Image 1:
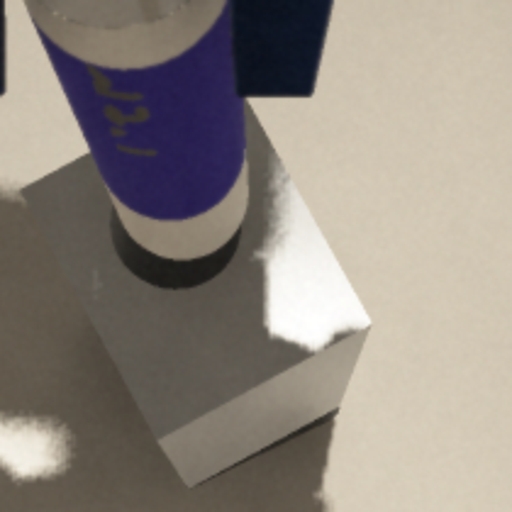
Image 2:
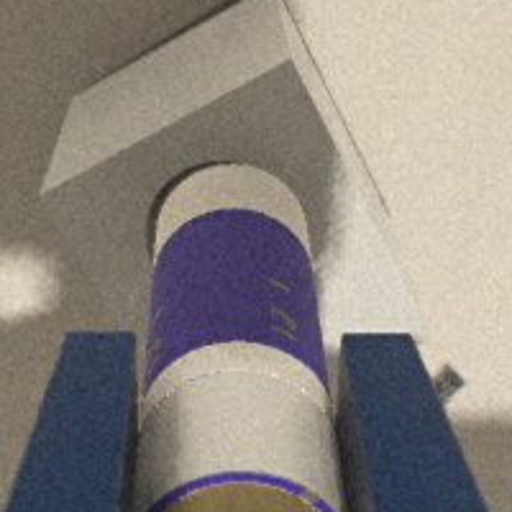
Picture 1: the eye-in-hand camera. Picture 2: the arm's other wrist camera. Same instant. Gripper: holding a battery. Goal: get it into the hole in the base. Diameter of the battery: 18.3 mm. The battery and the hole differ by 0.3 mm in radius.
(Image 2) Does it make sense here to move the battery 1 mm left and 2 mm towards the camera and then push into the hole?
No. That move goes the wrong way. Tilt the battery's tail end 4.0 degrees towards the camera, pivoting on its leading end. Move the battery 1 mm left and 2 mm away from the camera. Then guide it straight in.
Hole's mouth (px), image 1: [175, 224]
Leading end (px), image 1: [181, 192]
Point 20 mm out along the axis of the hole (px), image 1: [157, 143]
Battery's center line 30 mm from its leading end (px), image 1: [149, 58]
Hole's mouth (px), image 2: [219, 234]
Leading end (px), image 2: [231, 234]
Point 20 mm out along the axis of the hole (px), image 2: [221, 295]
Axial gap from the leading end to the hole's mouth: 5 mm
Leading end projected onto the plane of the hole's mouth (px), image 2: [230, 220]
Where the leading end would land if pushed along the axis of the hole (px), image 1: [185, 211]
